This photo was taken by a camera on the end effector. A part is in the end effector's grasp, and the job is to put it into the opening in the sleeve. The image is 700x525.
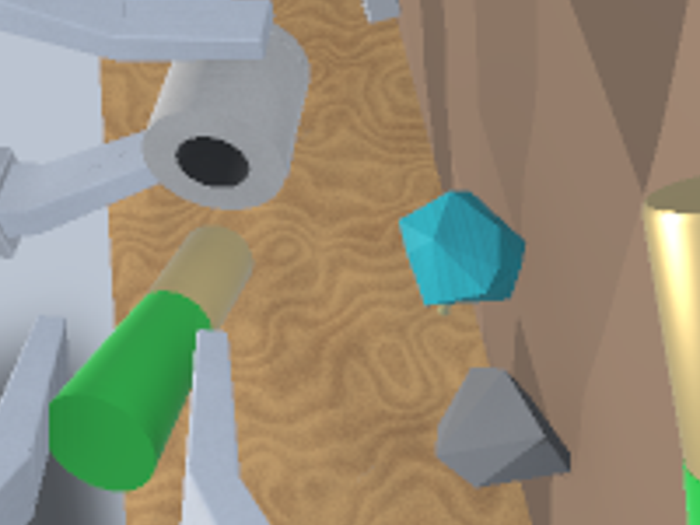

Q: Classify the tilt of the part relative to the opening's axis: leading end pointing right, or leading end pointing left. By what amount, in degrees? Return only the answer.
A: right, 10.5°
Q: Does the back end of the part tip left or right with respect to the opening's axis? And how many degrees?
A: left, 10.5°
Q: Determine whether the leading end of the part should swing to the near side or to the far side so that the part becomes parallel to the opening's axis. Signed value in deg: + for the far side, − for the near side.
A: -19.3
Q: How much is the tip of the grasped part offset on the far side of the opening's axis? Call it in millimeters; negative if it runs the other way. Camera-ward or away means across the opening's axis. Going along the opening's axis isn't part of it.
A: 2.3
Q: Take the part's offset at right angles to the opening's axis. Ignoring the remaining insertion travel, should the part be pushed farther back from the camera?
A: No.
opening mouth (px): [212, 163]
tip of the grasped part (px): [219, 255]
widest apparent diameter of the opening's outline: 76 px
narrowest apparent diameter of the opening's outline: 48 px
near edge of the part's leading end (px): [229, 229]
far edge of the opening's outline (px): [206, 185]
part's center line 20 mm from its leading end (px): [172, 328]
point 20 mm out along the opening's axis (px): [181, 259]
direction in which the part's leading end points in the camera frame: [0.37, -0.50, 0.78]
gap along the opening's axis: 15.8 mm
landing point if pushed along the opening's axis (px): [240, 180]
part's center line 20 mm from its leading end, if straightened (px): [187, 364]
